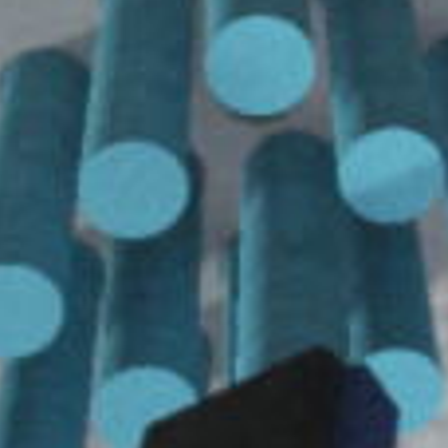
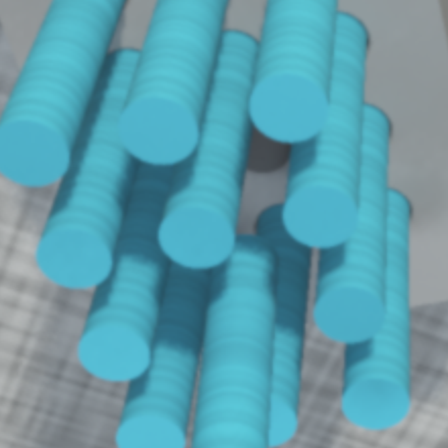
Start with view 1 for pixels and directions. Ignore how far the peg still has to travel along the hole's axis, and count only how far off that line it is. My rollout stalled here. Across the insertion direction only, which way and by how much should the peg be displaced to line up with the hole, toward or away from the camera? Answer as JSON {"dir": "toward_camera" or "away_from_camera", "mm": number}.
{"dir": "away_from_camera", "mm": 2}
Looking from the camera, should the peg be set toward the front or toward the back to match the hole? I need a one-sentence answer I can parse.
It should be set toward the back.
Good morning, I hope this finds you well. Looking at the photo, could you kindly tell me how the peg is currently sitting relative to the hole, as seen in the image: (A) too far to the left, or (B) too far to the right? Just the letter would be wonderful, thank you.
B
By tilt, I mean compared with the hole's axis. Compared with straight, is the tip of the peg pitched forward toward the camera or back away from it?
The tip is pitched back away from the camera.
